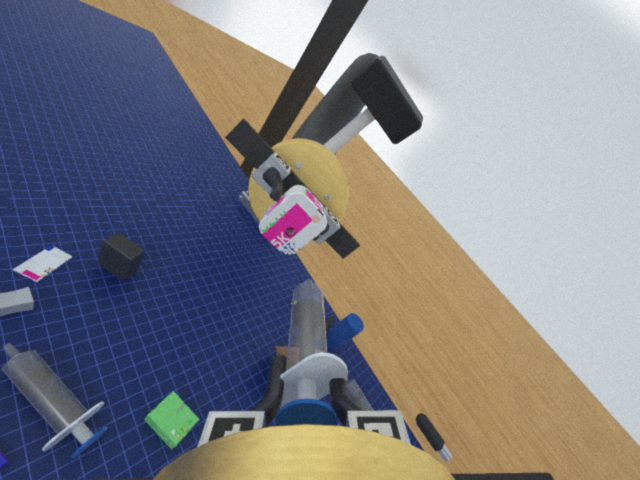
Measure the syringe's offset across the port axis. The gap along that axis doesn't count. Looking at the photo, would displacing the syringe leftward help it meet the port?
Yes
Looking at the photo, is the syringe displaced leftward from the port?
No
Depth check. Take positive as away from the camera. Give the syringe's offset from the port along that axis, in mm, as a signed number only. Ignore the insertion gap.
+30
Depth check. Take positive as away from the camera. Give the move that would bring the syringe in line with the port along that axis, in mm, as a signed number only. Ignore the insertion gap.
-30
